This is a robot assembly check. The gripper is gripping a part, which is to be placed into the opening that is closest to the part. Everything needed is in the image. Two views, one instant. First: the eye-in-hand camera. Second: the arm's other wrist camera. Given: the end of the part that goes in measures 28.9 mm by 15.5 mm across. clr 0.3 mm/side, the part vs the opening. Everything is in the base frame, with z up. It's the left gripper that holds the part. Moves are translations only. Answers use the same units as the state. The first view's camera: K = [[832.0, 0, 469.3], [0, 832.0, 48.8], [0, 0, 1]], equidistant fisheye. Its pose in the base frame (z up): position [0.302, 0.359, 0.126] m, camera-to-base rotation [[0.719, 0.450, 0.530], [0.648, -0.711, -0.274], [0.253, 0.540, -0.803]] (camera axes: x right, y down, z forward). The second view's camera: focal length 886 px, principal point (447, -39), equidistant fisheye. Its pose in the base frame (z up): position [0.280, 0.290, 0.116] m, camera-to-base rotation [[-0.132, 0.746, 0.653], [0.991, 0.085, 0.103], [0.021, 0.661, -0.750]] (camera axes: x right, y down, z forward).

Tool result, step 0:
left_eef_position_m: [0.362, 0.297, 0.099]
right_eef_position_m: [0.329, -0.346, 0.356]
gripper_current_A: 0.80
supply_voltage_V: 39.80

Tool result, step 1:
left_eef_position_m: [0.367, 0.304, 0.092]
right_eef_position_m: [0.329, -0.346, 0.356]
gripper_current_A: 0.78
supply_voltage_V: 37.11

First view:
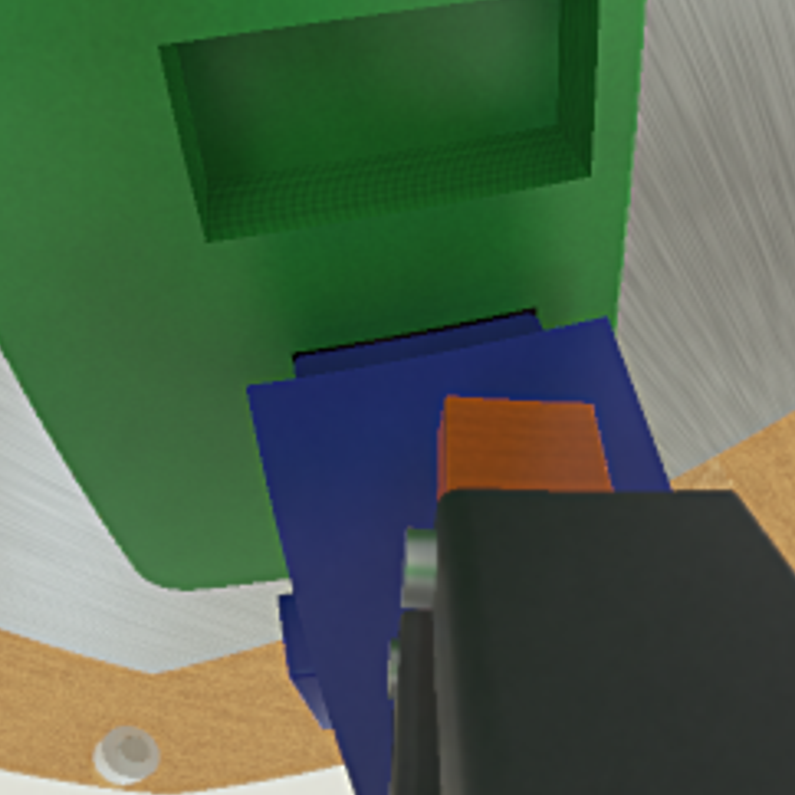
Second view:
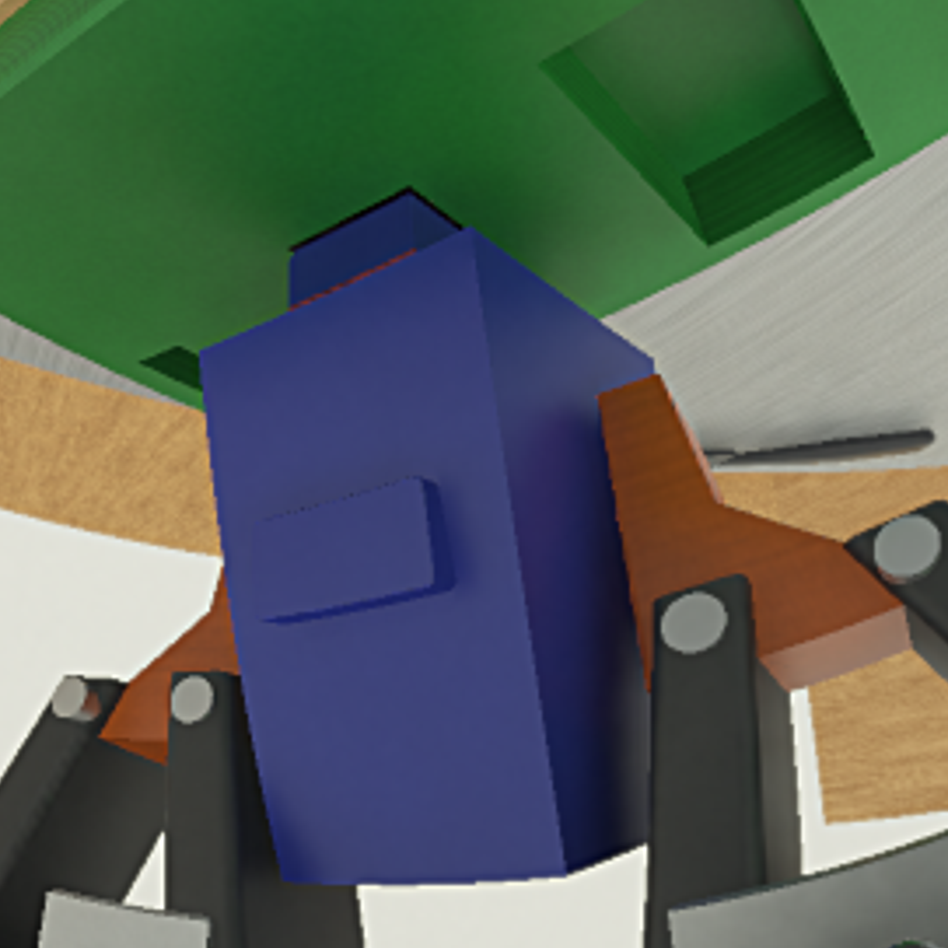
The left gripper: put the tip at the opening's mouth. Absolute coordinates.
[0.367, 0.304, 0.092]

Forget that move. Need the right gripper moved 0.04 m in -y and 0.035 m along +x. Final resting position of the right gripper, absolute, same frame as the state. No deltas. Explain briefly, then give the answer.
Now at [0.329, -0.346, 0.356]
Move by [0.035, -0.040, 0.000]
x: 0.329 + 0.035 = 0.364
y: -0.346 - 0.040 = -0.386
z: 0.356 + 0.000 = 0.356
Answer: [0.364, -0.386, 0.356]

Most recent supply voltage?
37.11 V
